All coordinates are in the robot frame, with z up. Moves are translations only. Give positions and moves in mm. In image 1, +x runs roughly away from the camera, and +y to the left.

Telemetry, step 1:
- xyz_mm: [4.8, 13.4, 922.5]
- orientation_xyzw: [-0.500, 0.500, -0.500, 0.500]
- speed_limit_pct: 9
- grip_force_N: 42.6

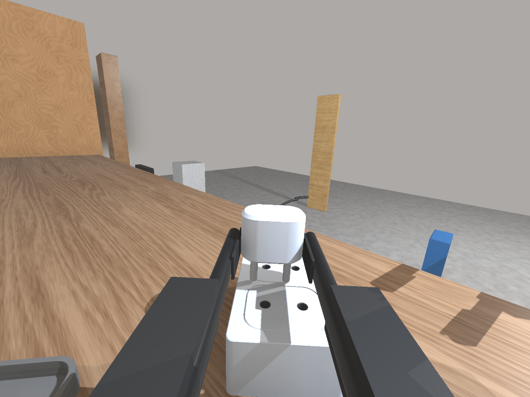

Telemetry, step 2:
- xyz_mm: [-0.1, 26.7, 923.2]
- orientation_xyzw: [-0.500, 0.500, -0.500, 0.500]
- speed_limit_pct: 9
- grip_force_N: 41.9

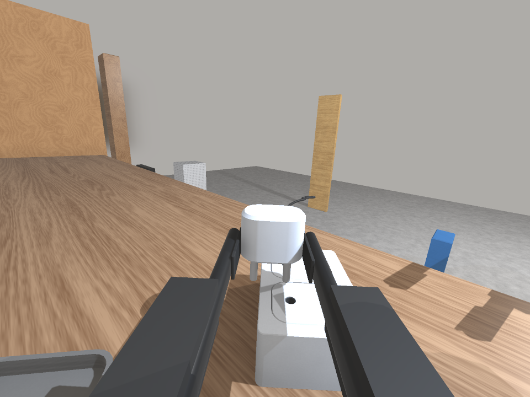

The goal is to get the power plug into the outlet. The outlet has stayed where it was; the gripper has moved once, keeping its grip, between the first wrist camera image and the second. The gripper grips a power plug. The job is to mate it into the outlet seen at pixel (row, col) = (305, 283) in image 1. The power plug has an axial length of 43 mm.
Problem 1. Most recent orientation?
[-0.500, 0.500, -0.500, 0.500]

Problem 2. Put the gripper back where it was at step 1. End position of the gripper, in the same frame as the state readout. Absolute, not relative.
[4.8, 13.4, 922.5]

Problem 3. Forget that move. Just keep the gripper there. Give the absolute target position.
[-0.1, 26.7, 923.2]
